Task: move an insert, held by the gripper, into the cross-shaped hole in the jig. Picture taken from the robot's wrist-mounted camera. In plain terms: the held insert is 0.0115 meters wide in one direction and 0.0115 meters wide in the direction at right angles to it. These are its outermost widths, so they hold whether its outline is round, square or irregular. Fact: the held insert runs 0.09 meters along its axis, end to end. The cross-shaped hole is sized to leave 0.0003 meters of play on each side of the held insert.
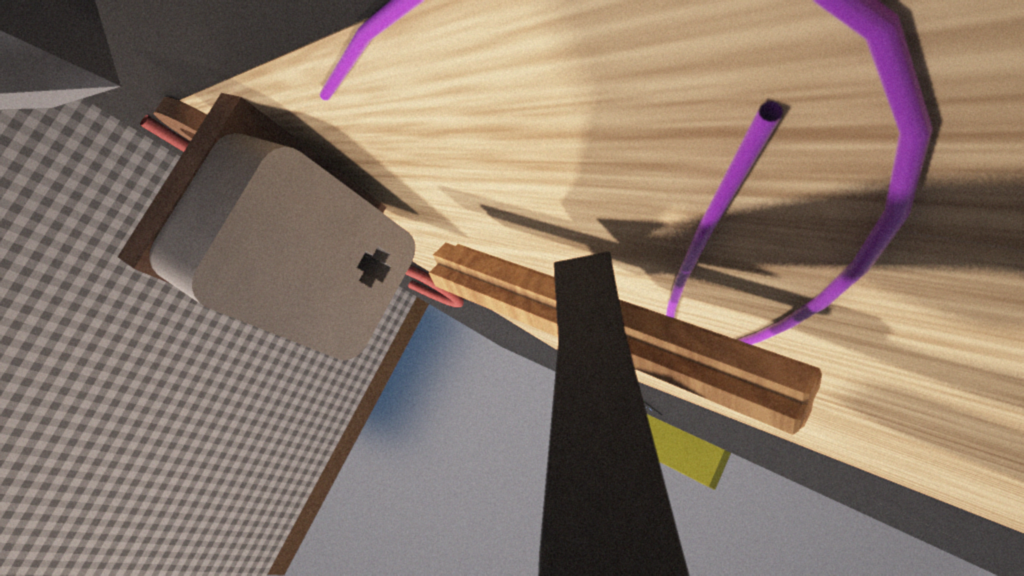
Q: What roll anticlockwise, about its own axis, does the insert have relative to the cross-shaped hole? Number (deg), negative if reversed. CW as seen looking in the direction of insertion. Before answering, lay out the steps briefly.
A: Across its leading end, its midline runs from [432, 276] to [457, 251]
Matched to the cross-shaped hole, that would run from [435, 281] to [453, 247]
So it's rolled about 23° clockwise
Answer: -23
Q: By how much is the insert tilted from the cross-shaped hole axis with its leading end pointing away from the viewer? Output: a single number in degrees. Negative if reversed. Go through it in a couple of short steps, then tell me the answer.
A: If it were straight, the insert would be seen about 48° from end-on
It's seen about 47° from end-on
Its tail end leans 48 - 47 = 1° toward the viewer, so its leading end points away from the viewer
Answer: 1
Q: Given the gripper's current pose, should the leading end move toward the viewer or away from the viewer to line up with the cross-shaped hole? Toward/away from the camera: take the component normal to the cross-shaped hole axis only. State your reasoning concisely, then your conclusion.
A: Leading end at [444, 264], cross-shaped hole at [374, 267]
Gap along the axis ≈ 38.3 mm
Pushed straight in, it lands at [355, 229]
Its miss has a component of 32.5 px toward the viewer
Scale that way ≈ 2.58 px/mm
Offset = 32.5 / 2.58 = 12.6 mm
Answer: away
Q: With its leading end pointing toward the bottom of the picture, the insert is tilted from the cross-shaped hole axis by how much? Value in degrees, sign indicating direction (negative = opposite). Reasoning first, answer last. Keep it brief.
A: Leading end at [444, 264]
50 mm back along its center line: [610, 326]
If it were straight, that would be at [610, 328]
The difference has a component of 1.1 px toward the top of the picture
At about 4.77 px/mm, that's 1.1 / 4.77 = 0.2 mm
Its tail end leans asin(0.2 / 50) = 0° that way
Answer: 0
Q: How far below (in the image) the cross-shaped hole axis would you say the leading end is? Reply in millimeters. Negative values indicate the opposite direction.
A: -8.5
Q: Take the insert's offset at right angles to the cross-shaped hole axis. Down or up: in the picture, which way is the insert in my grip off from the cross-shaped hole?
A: up
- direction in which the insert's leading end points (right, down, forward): [-0.76, -0.29, 0.58]
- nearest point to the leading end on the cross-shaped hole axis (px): [461, 305]
